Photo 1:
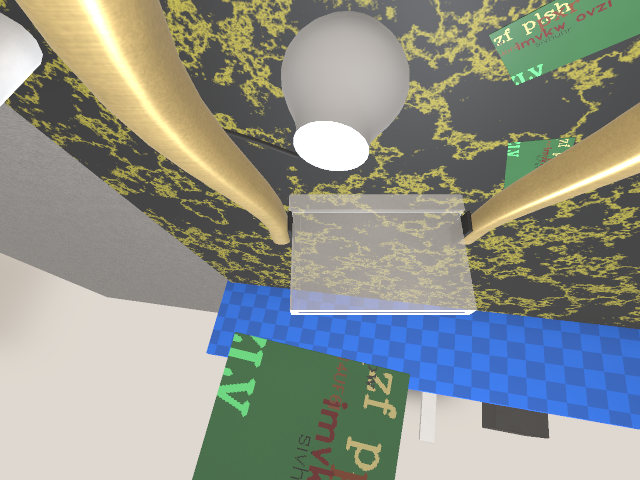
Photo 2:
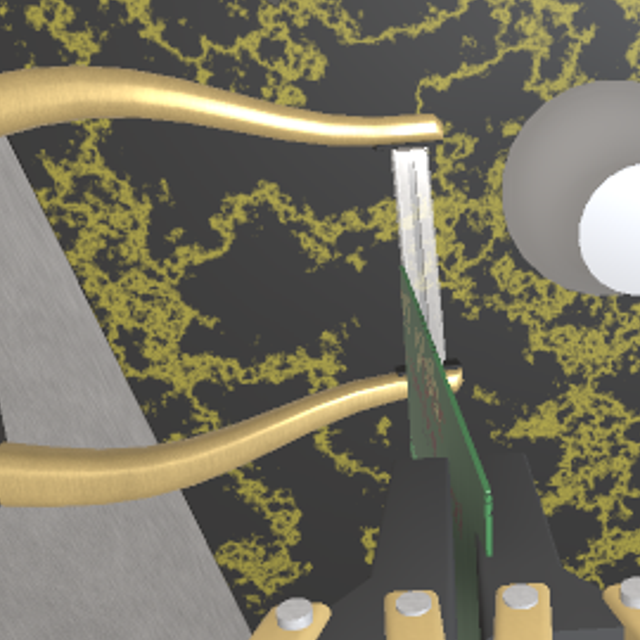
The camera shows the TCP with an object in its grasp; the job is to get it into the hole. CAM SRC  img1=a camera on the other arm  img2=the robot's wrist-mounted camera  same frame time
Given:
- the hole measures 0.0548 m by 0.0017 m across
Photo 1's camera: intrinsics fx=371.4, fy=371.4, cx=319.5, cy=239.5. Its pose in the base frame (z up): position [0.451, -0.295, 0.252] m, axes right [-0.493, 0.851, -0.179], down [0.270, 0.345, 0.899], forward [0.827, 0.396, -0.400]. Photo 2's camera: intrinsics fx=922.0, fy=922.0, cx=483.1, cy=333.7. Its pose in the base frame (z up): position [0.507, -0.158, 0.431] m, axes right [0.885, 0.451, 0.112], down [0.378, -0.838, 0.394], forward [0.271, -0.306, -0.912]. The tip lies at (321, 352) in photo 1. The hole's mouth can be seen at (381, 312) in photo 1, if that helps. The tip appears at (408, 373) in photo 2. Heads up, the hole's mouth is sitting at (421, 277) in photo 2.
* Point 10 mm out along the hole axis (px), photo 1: (383, 343)
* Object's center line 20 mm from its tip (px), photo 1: (305, 423)
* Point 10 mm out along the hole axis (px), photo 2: (422, 284)
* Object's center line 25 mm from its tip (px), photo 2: (425, 429)
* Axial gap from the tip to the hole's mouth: 13.5 mm
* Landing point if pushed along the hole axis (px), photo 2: (408, 359)
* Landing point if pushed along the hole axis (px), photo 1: (321, 308)
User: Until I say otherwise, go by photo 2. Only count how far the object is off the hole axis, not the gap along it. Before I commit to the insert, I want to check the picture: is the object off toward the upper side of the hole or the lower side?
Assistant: It's off toward the lower side in the picture.
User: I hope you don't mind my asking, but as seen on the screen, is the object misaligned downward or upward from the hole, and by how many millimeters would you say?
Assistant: Downward, 20.2 mm
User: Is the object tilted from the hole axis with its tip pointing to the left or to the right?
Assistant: Left
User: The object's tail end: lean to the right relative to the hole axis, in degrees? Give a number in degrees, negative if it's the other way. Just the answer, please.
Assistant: 8
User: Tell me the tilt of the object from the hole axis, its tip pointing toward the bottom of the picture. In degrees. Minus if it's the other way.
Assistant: -12
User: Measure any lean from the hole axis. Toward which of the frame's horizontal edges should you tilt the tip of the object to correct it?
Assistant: Toward the bottom edge
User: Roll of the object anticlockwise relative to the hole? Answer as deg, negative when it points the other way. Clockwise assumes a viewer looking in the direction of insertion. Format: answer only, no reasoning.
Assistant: -1
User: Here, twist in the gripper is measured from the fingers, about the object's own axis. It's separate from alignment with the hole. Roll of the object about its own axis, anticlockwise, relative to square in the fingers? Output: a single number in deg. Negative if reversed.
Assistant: -1
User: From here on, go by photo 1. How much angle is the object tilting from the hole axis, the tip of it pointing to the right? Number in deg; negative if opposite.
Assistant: 14
